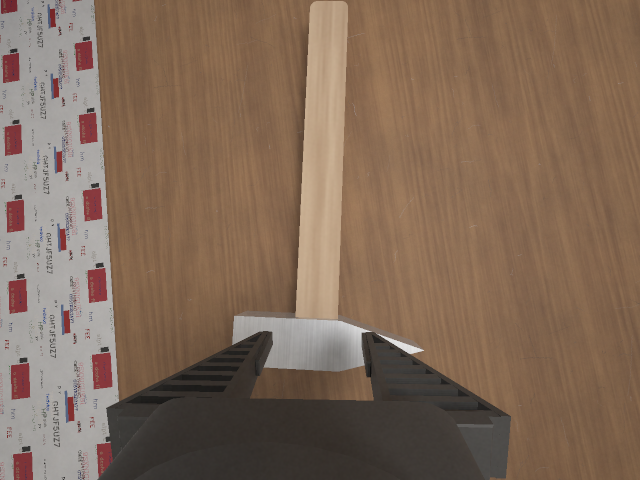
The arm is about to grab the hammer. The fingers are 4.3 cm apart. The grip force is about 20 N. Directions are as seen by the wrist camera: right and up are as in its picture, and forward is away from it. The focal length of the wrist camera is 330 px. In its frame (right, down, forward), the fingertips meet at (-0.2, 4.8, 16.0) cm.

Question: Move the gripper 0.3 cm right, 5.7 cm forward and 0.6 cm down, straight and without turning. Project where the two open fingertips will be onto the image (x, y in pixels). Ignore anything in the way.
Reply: (289, 321) and (354, 321)

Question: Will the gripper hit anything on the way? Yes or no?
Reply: Yes
